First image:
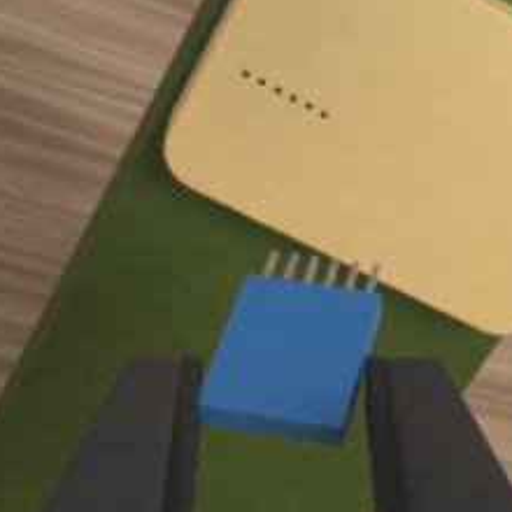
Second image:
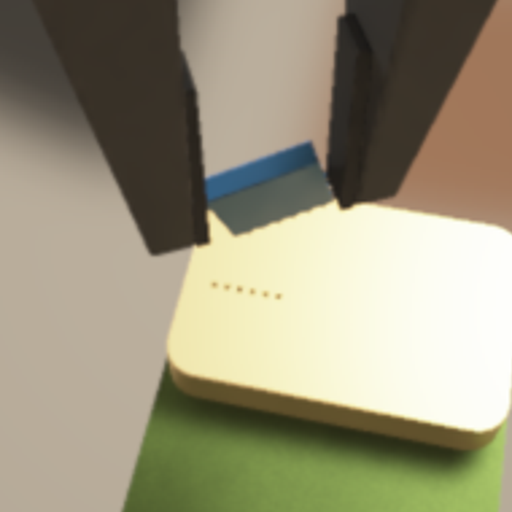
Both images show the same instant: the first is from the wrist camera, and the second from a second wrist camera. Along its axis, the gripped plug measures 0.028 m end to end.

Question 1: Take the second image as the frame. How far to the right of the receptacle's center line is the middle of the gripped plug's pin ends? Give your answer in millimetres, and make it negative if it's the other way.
7

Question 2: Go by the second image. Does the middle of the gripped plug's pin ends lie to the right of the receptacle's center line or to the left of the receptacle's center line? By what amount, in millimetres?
7 mm right

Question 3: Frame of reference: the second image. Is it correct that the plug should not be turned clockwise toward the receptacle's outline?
No

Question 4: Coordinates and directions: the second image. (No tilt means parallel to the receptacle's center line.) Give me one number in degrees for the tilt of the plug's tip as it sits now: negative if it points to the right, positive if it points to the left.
-9°

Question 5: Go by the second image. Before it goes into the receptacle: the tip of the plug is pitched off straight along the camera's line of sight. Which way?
Away from the lens

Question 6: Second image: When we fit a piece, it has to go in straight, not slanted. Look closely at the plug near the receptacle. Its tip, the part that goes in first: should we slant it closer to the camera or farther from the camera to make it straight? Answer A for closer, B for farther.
A

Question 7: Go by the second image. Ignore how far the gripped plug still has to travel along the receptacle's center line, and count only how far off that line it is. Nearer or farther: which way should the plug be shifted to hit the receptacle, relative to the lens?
Farther

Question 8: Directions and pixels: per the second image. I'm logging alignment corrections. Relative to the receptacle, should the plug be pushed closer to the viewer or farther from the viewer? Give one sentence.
It should be pushed farther from the viewer.

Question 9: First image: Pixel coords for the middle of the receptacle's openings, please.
(285, 95)

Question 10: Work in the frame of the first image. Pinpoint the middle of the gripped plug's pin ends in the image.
(325, 259)

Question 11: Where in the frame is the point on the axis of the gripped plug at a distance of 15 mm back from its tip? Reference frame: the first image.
(296, 344)

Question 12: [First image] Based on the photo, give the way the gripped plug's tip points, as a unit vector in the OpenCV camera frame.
[0.24, -0.68, 0.69]

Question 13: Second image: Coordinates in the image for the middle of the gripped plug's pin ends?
(286, 219)

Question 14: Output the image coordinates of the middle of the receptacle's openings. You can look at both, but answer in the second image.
(246, 290)

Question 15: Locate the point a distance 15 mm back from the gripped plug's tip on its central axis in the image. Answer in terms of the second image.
(272, 195)

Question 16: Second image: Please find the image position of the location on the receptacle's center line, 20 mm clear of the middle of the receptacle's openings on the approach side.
(244, 235)

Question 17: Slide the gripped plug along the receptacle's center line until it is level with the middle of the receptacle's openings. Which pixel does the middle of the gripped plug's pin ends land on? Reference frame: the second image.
(283, 323)

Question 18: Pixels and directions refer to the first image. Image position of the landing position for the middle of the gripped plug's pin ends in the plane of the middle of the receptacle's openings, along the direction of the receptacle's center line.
(318, 152)

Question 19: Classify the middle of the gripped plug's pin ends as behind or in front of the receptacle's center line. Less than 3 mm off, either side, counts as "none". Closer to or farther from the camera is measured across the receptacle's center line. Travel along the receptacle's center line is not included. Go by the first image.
Behind

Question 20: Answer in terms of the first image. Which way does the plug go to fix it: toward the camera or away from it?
Toward the camera, 9 mm.
